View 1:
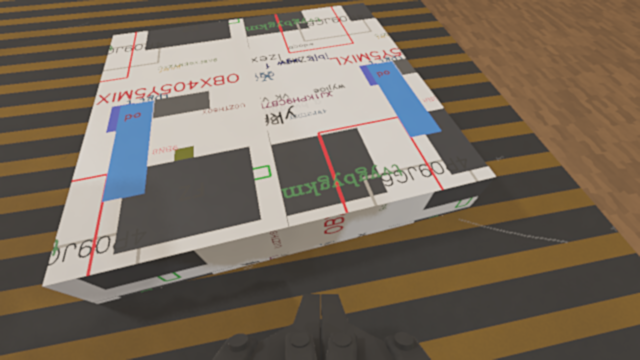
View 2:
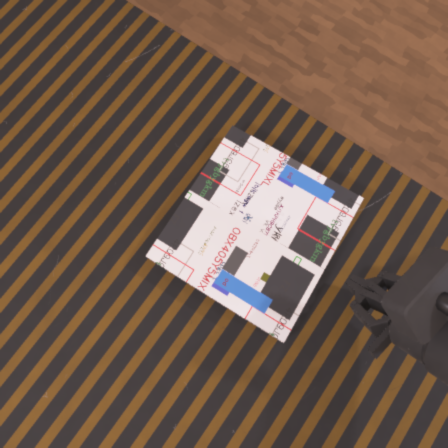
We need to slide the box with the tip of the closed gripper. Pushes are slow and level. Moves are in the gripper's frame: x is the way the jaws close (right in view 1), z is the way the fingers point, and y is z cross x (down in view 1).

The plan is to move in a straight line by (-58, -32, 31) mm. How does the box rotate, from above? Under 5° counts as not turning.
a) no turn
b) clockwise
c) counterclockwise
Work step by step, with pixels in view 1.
The push goes from (320, 318) to (184, 205).
In view 1, it goes mostly left.
The center of mass is at (267, 111). Projected to the push's height, it's at (265, 102).
The push's line passes below the center of mass.
Pushing left, below the center of mass, turns it clockwise.
Answer: b
